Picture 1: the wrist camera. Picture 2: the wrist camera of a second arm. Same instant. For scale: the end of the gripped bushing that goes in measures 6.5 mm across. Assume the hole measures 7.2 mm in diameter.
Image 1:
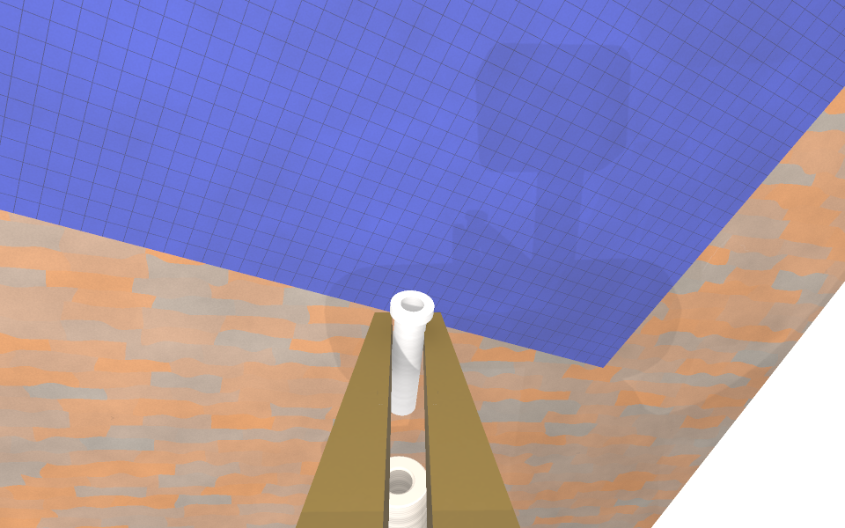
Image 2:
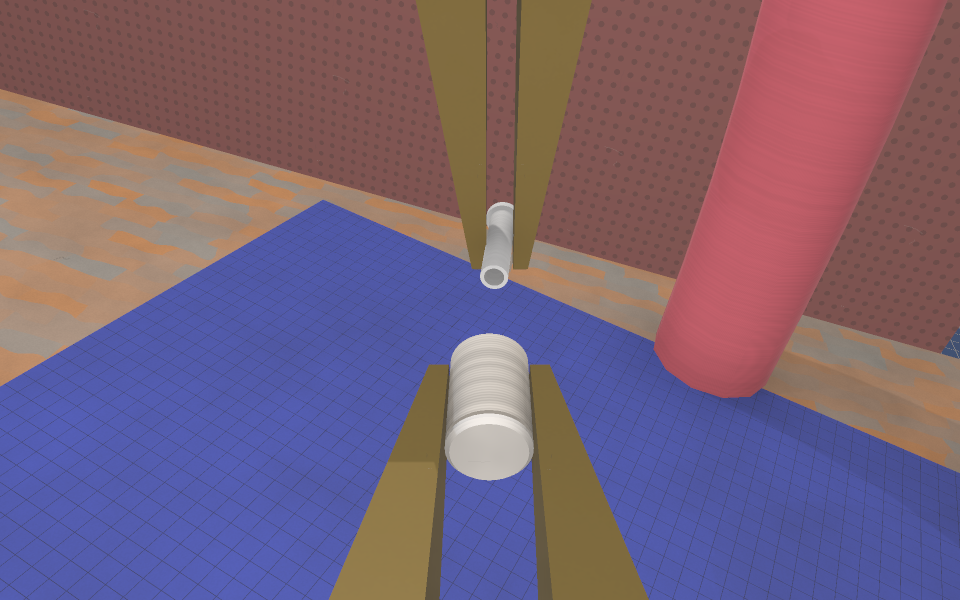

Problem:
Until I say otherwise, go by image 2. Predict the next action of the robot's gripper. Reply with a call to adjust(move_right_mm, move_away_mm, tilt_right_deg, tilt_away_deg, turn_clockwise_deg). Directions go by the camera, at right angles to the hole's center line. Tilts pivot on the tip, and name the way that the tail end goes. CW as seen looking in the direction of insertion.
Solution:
adjust(-1.1, 1.2, -5, 0, 0)
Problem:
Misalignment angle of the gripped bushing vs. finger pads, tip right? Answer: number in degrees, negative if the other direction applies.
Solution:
-5
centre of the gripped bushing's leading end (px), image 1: (401, 404)
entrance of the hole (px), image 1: (398, 480)
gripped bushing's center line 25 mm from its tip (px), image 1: (410, 321)
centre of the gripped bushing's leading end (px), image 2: (494, 277)
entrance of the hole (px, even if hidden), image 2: (489, 363)
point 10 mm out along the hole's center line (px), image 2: (489, 332)
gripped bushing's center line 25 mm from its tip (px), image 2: (501, 225)
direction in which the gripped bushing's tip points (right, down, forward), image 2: [-0.10, 0.57, -0.82]
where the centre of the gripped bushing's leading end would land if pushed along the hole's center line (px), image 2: (494, 358)
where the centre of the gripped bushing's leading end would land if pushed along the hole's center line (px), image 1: (402, 484)
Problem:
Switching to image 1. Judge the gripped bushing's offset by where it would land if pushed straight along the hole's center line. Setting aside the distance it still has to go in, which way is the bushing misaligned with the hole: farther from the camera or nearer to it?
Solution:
Nearer
